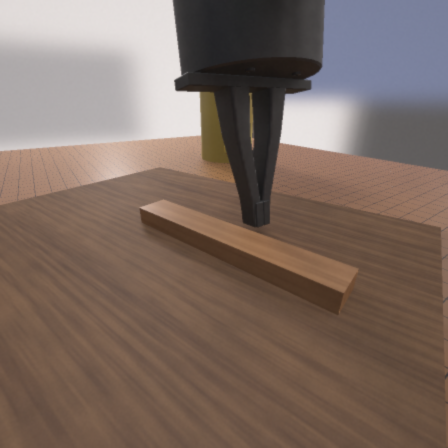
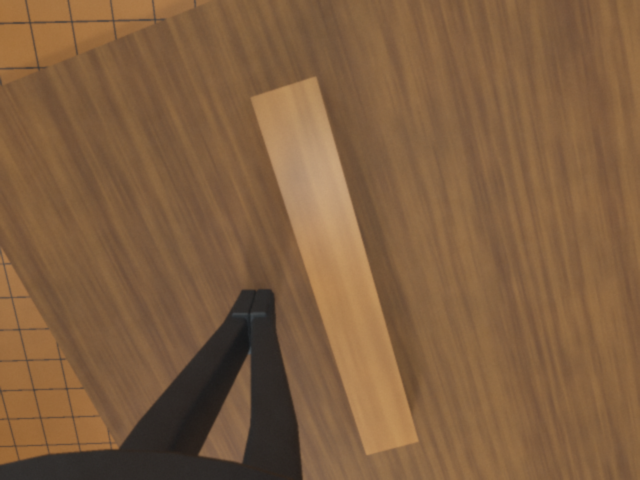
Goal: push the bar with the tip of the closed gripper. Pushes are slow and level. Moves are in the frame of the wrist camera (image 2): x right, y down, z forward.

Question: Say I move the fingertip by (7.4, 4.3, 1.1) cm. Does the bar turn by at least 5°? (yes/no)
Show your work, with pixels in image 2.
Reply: The push goes from (258, 308) to (435, 404).
In image 2, it goes mostly right.
The center of mass is at (343, 284).
The push's line passes below the center of mass.
Pushing right, below the center of mass, turns it counterclockwise.
Answer: yes

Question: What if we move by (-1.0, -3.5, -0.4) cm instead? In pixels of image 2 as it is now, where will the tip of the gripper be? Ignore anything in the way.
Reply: (231, 219)
